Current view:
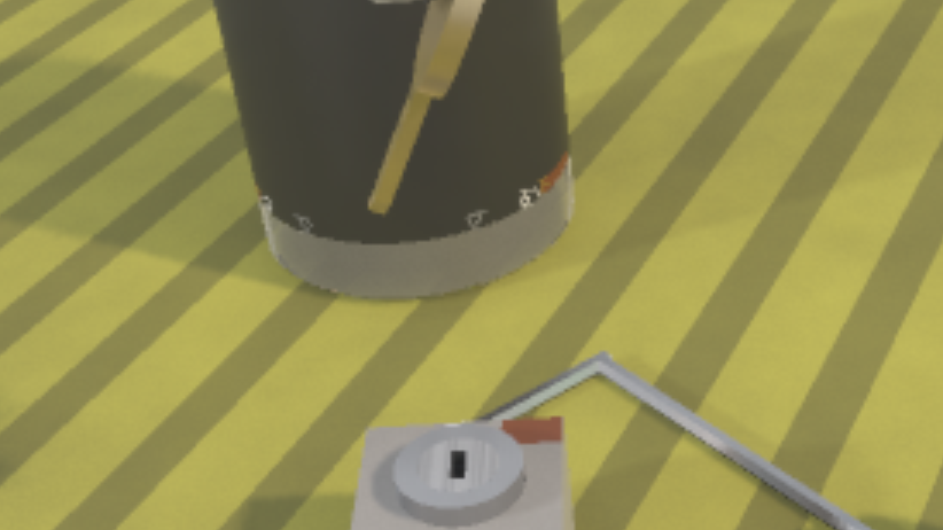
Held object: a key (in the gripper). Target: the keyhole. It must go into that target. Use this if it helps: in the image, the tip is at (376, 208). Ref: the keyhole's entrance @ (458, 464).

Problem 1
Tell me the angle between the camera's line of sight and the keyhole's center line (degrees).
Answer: 51

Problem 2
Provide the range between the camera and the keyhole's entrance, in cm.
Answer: 22.9 cm

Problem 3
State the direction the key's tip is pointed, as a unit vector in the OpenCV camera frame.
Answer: [-0.38, 0.71, 0.60]

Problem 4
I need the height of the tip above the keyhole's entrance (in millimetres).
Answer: 43

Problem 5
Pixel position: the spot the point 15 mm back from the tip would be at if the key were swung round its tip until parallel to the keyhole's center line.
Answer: (357, 101)

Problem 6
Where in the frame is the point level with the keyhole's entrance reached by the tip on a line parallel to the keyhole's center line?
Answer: (422, 467)

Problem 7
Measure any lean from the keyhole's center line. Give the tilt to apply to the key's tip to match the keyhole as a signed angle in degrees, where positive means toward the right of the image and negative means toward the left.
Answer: +26°

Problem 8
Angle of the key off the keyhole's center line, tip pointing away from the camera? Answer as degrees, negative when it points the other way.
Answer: 6

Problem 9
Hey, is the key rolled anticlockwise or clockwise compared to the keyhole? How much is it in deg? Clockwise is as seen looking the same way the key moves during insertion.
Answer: Unclear from this view: somewhere between 7° clockwise and 23° anticlockwise. I'd look again from closer, or from another side.
